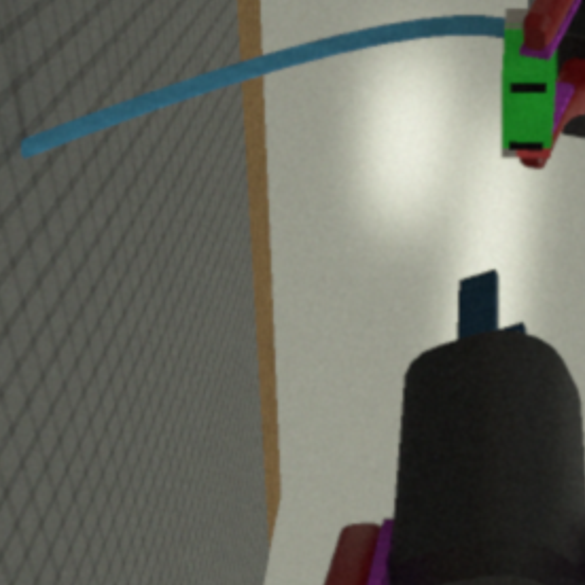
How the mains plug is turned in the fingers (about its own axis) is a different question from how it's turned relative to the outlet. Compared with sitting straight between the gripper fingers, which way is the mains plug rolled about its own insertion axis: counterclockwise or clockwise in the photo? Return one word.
counterclockwise
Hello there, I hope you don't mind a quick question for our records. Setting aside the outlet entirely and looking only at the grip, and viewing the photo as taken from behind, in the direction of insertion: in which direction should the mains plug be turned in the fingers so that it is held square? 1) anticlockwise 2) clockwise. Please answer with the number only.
2
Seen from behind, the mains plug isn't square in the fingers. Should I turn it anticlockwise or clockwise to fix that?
clockwise
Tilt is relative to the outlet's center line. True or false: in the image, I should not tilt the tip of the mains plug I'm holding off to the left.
True
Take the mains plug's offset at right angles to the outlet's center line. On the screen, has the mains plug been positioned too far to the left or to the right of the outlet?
It has been positioned too far to the left.
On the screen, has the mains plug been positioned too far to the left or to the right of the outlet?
It has been positioned too far to the left.
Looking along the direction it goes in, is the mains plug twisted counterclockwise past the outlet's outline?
Yes.
